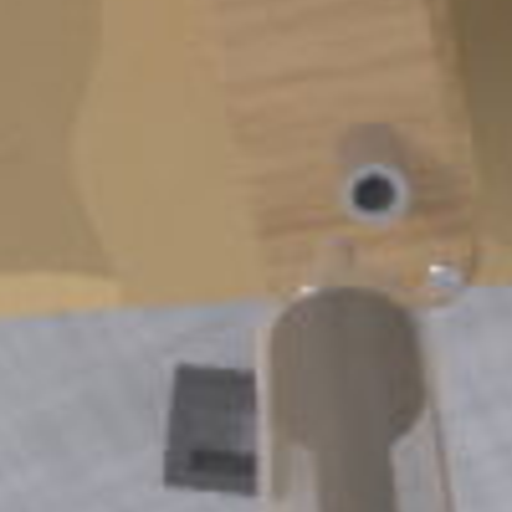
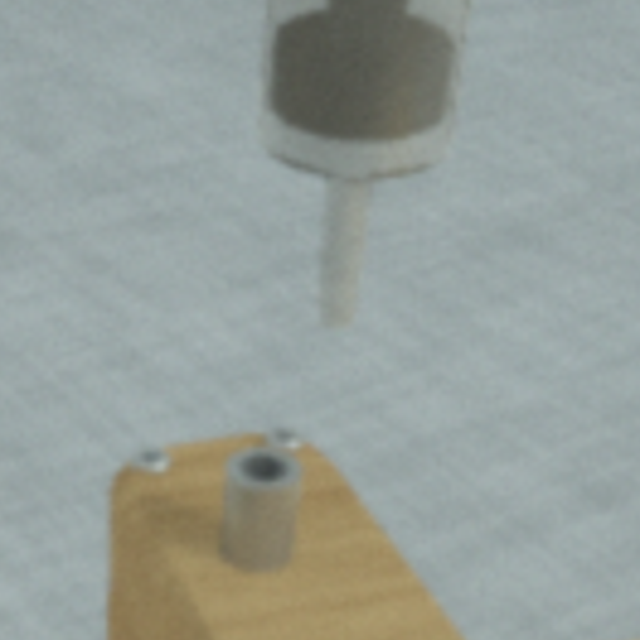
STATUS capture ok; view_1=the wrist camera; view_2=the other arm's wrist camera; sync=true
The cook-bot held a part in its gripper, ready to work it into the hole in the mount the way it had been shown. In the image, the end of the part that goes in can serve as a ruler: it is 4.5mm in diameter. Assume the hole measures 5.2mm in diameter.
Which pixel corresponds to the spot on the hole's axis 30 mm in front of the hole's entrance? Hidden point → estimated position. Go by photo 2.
(287, 206)
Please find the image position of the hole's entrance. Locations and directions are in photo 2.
(263, 468)
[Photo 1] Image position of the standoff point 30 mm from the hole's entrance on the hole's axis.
(385, 330)
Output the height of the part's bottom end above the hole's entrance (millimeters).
19.6 mm
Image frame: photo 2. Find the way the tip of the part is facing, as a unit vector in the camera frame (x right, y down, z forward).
[0.00, 0.77, 0.64]
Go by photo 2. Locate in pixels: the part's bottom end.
(335, 320)
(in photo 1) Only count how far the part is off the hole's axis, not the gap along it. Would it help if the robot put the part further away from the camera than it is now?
Yes
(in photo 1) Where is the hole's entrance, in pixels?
(374, 194)
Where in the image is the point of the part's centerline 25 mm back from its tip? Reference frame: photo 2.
(360, 74)
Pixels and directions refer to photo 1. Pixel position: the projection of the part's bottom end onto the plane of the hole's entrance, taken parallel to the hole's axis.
(332, 165)
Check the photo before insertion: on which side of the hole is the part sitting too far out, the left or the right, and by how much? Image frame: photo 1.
The left, 4.7 mm
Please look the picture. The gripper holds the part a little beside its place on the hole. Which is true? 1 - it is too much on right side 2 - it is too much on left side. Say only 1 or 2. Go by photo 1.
2
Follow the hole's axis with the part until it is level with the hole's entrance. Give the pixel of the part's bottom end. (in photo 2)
(317, 486)
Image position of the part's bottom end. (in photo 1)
(336, 249)
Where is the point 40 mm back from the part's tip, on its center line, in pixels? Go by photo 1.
(353, 458)
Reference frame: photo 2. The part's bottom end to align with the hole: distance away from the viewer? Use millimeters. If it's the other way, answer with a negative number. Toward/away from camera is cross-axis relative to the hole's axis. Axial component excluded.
2.6
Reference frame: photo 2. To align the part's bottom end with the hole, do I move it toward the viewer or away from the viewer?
Away
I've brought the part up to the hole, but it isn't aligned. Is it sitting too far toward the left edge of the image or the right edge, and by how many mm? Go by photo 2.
The right edge, 5.7 mm
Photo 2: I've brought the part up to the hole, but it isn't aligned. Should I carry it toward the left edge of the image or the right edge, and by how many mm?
The left edge, 5.7 mm
